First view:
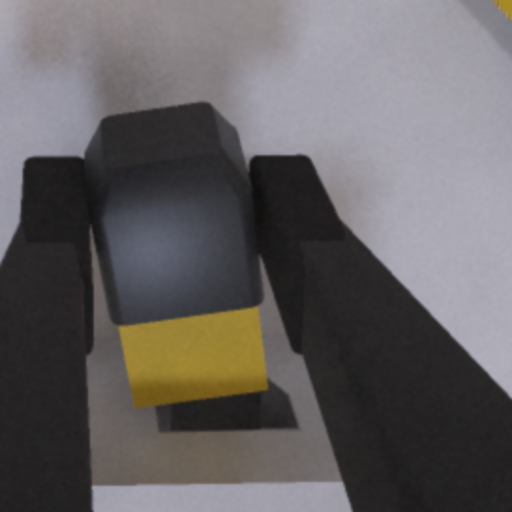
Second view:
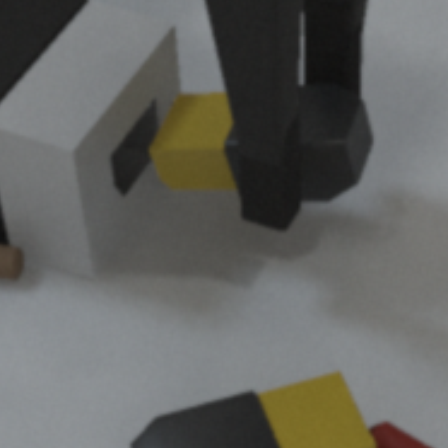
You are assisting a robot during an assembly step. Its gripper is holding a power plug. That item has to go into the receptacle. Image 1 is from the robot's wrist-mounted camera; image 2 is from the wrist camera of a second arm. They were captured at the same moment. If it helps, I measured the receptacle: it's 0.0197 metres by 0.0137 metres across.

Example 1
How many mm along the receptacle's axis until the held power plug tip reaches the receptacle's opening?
6.4 mm
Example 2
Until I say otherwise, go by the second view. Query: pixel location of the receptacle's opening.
[136, 151]
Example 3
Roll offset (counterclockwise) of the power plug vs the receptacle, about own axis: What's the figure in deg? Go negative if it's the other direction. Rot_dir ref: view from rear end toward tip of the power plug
-0.7
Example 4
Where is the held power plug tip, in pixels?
[172, 146]
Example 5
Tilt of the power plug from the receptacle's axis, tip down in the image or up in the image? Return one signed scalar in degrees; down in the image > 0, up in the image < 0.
16.5
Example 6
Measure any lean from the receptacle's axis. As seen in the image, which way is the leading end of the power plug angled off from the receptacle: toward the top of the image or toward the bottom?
bottom
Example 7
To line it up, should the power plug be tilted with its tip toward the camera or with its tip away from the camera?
Tilt it 3.7° with its tip toward the camera.
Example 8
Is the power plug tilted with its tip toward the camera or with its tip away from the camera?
It's tilted 3.7° with its tip away from the camera.
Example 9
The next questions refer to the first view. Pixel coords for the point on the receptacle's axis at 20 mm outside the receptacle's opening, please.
[226, 278]
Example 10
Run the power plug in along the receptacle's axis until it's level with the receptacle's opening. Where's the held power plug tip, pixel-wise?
[195, 403]
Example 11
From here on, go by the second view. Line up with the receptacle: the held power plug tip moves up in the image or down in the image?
down
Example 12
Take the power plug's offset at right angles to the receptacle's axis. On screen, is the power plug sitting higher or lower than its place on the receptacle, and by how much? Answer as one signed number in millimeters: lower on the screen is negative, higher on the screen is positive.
+3.3 mm
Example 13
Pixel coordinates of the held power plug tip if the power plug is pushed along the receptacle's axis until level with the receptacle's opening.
[145, 138]
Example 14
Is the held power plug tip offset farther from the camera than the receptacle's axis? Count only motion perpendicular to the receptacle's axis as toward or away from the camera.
yes
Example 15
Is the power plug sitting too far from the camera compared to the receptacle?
Yes
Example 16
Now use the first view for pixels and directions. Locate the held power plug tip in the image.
[195, 365]
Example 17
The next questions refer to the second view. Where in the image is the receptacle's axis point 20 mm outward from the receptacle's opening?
[220, 177]
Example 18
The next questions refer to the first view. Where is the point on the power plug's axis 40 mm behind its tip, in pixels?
[161, 147]
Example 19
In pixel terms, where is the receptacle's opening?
[223, 401]
